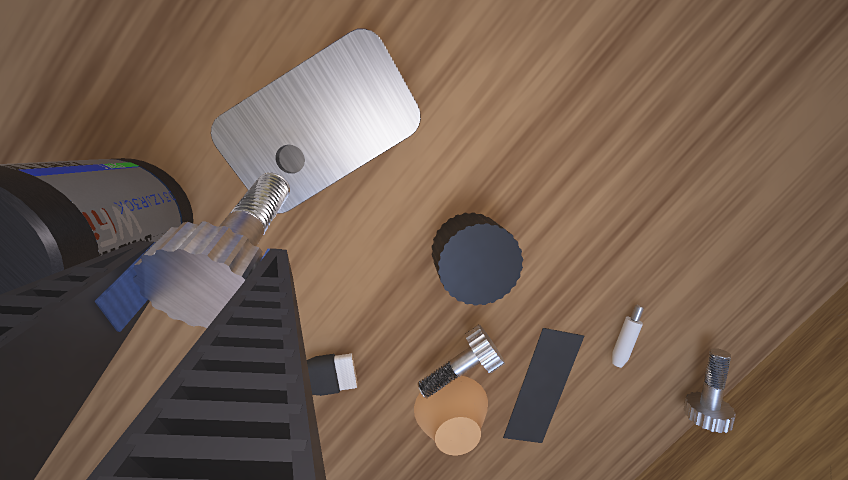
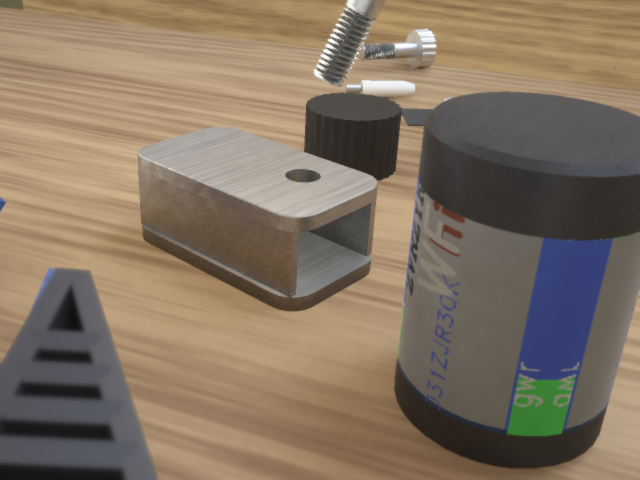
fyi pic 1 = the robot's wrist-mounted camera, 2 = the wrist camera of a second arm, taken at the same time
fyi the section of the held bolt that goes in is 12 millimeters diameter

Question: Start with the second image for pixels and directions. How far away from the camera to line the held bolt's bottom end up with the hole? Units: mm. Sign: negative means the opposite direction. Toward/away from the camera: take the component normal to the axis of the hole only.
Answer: -5
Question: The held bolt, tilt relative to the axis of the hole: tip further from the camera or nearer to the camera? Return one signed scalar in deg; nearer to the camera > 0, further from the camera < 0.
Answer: 2
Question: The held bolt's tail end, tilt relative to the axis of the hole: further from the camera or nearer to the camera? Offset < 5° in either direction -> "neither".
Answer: neither
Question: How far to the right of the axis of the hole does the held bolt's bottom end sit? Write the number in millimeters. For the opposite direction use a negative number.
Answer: 7
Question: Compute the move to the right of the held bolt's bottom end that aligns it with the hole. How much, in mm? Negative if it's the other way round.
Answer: -7
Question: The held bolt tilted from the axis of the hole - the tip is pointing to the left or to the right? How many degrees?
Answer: 23° left
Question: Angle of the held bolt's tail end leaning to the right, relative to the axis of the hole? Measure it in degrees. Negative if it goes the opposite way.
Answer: 23
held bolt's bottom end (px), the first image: (274, 186)
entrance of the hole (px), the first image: (290, 159)
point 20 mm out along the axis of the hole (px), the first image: (276, 161)
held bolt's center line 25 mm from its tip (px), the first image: (246, 224)
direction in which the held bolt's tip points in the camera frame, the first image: [0.01, -0.61, 0.79]
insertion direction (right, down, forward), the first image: [-0.10, -0.26, 0.96]
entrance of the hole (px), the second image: (302, 175)
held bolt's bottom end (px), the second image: (327, 79)
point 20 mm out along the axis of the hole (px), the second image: (305, 123)
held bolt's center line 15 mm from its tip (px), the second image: (346, 40)
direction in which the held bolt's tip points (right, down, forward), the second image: [-0.43, 0.82, 0.38]
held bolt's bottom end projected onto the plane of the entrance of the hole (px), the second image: (322, 171)
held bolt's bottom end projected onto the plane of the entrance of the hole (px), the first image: (298, 177)
